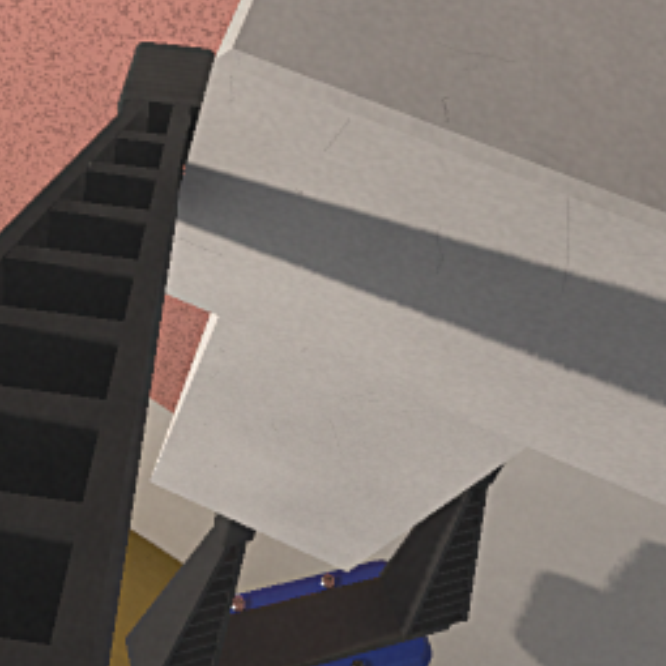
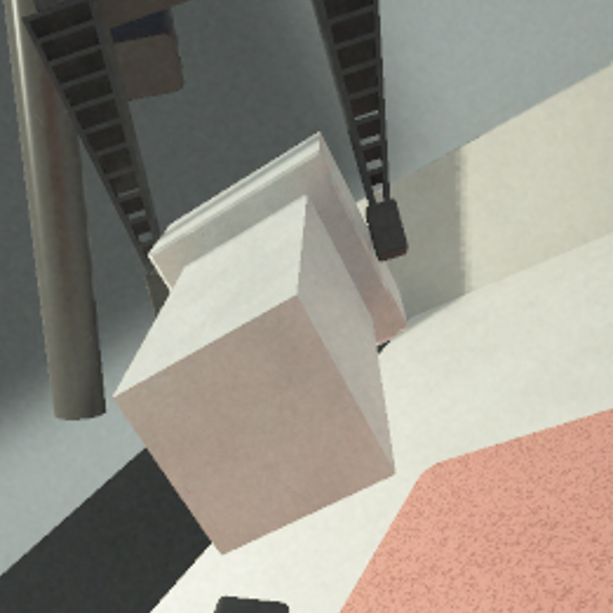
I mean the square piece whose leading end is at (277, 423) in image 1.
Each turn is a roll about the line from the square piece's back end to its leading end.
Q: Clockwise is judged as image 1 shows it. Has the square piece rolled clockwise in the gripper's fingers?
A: Yes
